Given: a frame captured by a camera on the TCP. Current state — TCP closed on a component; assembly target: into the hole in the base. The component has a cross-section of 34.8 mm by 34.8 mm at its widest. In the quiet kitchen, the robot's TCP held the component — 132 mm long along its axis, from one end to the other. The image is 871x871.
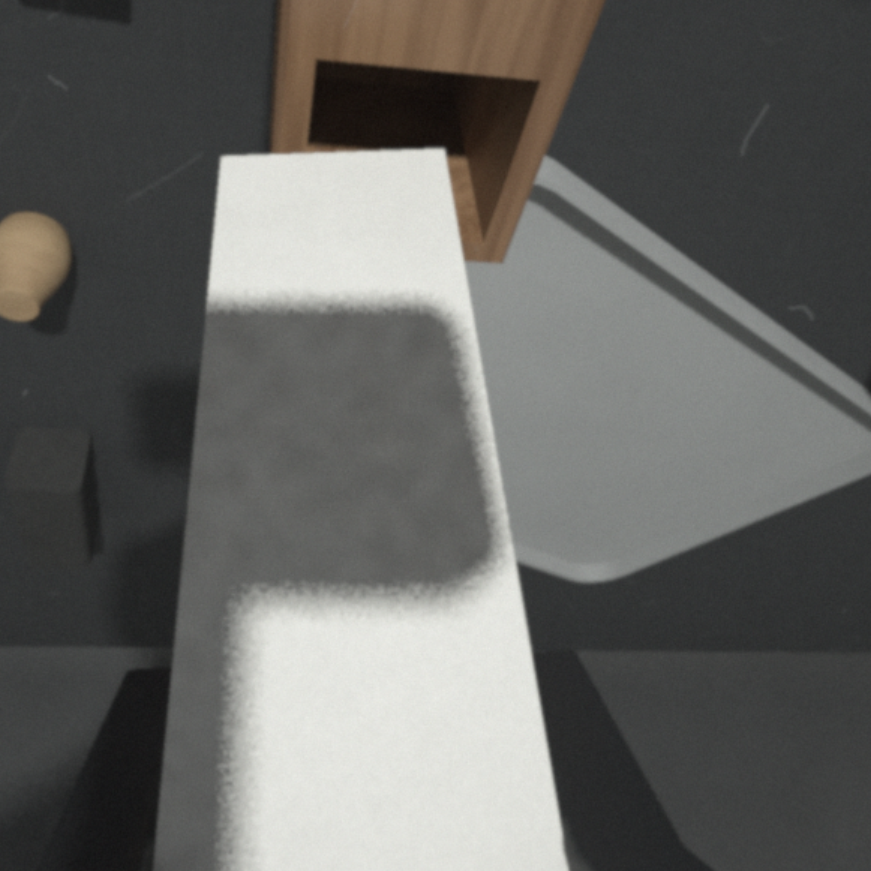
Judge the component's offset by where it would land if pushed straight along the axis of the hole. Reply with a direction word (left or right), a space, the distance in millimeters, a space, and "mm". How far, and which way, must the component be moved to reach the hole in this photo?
right 14.3 mm
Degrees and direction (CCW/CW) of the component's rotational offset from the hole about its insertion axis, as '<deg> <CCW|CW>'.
8 CCW
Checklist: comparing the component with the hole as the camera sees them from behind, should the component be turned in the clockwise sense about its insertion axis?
Yes
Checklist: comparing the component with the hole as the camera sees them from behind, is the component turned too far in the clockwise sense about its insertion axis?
No
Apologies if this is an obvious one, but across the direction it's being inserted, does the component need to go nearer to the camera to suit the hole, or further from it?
further
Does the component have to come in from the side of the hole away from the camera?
No
